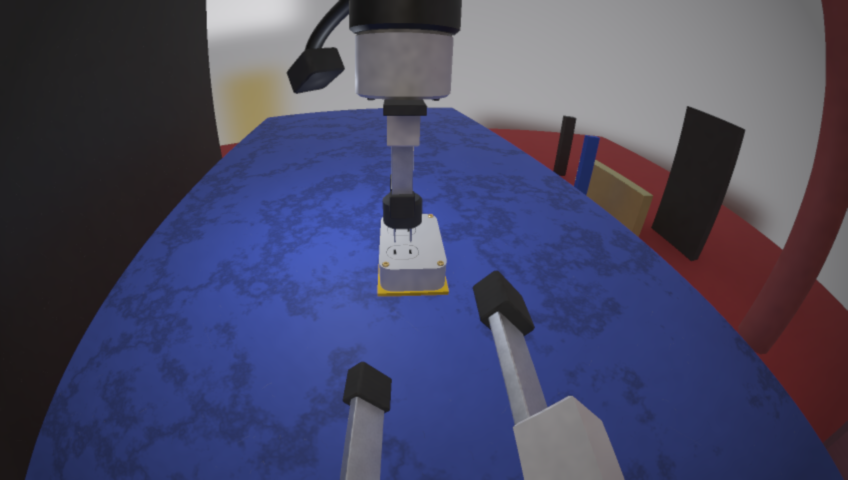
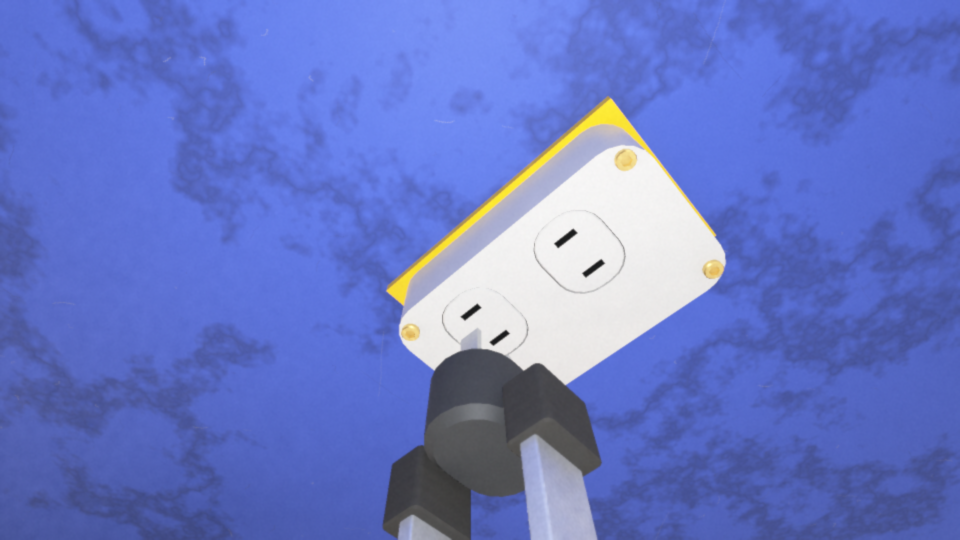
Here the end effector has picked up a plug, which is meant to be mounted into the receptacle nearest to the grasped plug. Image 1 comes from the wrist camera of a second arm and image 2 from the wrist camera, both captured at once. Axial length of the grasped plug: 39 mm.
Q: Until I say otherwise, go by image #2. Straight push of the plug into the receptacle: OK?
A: Yes. It's lined up and straight, so push it straight in.
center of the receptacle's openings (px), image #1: (402, 251)
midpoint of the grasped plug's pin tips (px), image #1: (402, 240)
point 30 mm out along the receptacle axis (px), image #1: (402, 219)
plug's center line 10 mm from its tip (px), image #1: (402, 229)
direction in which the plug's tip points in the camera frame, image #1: [-0.03, 0.83, 0.55]
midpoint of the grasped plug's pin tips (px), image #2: (486, 348)
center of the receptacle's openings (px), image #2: (485, 325)
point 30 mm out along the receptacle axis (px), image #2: (488, 394)
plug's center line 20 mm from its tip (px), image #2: (487, 398)
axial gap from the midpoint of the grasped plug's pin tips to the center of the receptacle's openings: 11.1 mm
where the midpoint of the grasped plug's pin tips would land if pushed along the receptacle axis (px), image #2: (485, 325)
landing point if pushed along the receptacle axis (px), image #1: (402, 251)
